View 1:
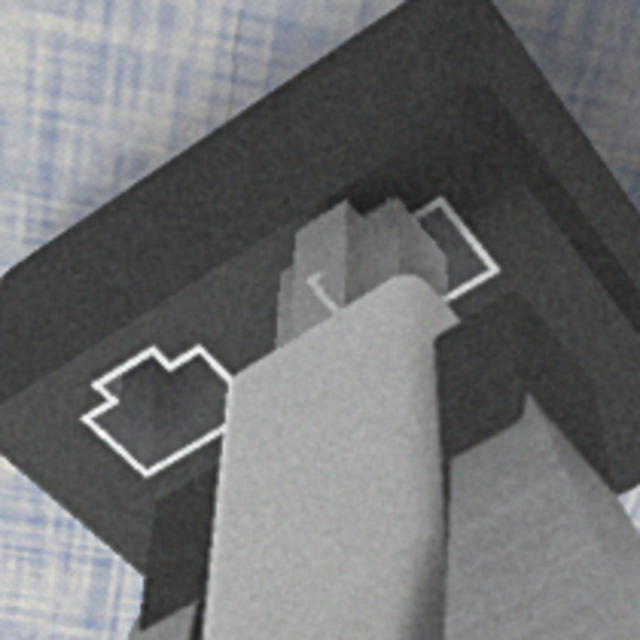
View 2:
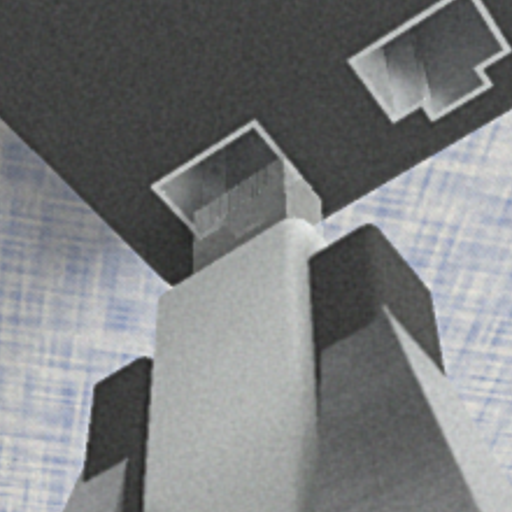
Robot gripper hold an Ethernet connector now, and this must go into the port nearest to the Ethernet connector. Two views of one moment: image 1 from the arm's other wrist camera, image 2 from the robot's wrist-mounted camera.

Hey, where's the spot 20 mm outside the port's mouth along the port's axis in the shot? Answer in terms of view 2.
[226, 303]
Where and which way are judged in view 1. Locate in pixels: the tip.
[363, 262]
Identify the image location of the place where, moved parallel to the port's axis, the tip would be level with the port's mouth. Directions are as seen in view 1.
[363, 254]
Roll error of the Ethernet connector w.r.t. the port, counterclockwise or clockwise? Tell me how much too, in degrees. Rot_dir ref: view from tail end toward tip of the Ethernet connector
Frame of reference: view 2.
Counterclockwise, 1°
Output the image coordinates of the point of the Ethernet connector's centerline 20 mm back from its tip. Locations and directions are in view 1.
[363, 420]
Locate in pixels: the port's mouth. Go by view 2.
[226, 181]
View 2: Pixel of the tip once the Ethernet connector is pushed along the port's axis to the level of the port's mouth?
[257, 197]
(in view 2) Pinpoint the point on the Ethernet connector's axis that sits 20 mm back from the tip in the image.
[260, 328]
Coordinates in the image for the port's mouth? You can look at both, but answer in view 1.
[402, 275]
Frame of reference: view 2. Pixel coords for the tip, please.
[257, 204]
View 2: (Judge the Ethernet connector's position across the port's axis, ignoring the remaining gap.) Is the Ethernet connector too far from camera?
Yes
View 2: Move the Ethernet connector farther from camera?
No
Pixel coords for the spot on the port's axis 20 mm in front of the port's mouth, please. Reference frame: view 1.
[407, 431]
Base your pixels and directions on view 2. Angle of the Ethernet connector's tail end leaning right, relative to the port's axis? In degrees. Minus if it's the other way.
0
